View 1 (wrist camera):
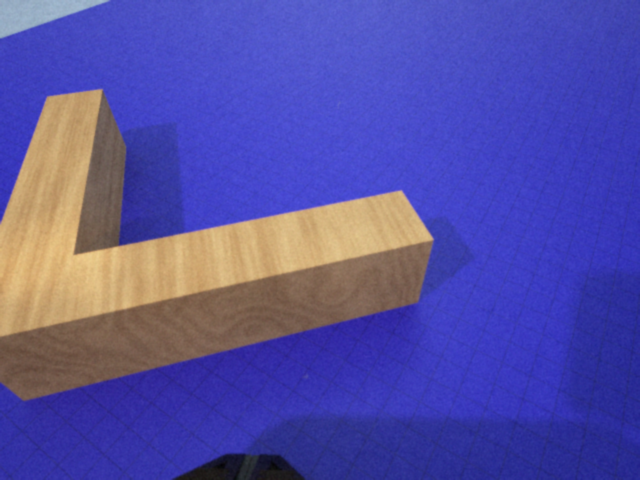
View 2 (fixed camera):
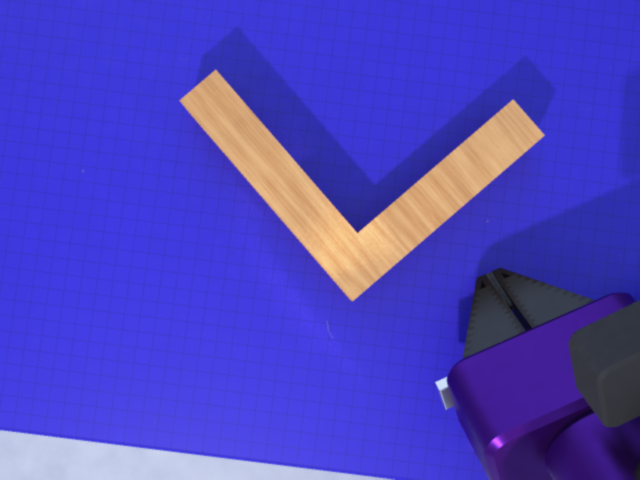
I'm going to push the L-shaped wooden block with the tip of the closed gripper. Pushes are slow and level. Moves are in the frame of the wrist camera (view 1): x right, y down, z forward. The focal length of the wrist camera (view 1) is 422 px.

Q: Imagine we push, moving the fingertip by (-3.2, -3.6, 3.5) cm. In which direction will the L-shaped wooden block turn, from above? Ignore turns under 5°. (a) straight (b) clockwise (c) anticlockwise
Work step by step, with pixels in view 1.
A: The push goes from (253, 464) to (175, 303).
In view 1, it goes mostly up.
The center of mass is at (146, 238). Projected to the push's height, it's at (155, 257).
The push's line passes through the center of mass.
Pushing up, through the center of mass, slides it with almost no turn.
Answer: a
